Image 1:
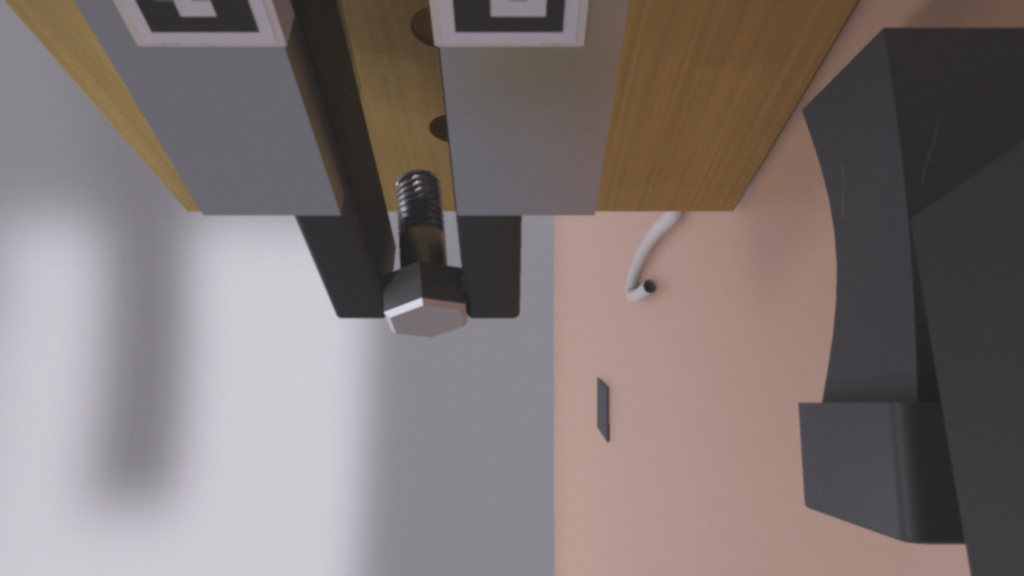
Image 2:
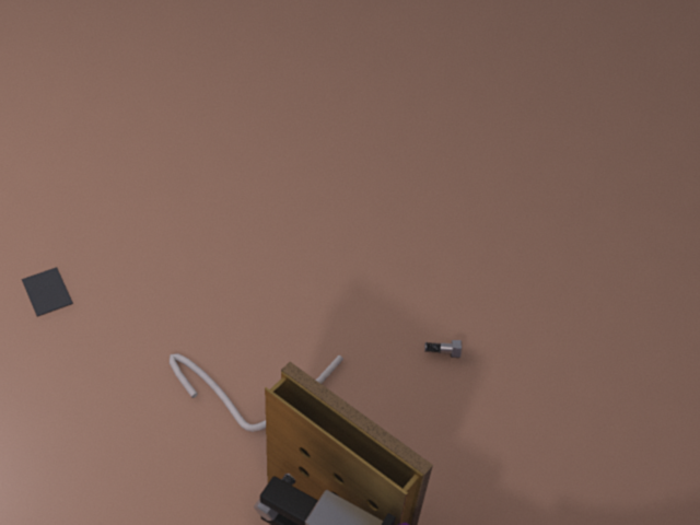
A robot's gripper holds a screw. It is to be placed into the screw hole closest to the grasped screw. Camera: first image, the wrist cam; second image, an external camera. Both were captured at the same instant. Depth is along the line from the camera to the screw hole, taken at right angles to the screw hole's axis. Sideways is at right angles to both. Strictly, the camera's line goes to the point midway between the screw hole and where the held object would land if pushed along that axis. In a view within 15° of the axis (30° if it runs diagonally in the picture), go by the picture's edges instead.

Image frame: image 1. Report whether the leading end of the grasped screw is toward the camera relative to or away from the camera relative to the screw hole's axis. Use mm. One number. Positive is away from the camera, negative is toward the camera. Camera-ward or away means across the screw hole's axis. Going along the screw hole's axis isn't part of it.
2.8

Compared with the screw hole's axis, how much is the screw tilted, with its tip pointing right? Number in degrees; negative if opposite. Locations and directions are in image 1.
-6

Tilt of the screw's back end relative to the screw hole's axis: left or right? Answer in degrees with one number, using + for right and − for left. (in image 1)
6

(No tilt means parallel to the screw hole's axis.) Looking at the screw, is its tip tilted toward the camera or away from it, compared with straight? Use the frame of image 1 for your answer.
away
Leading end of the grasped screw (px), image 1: [418, 181]
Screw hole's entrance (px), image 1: [453, 128]
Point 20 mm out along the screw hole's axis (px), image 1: [450, 207]
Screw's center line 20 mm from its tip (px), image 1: [423, 261]
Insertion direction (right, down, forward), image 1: [0.00, -0.92, 0.39]
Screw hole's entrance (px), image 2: [303, 471]
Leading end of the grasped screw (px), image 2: [291, 477]
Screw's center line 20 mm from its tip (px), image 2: [274, 499]
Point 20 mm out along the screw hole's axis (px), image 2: [286, 490]
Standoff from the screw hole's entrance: 12.5 mm
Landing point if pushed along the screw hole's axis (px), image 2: [302, 465]
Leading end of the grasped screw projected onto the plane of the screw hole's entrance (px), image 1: [421, 133]

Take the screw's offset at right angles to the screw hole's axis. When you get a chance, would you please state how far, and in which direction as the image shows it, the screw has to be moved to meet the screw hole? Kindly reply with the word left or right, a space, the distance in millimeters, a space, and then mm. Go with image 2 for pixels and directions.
right 4.1 mm

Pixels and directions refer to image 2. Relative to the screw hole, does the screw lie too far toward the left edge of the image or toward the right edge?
It lies too far toward the left edge.

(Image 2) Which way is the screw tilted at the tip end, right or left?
Left

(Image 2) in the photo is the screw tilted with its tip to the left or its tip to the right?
left
